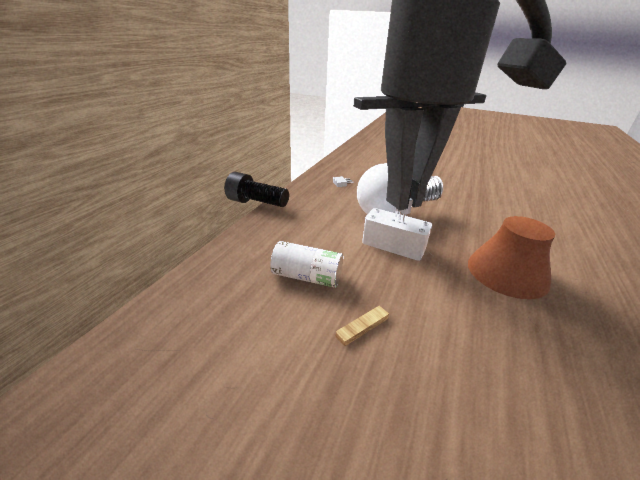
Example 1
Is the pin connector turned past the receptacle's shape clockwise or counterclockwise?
clockwise
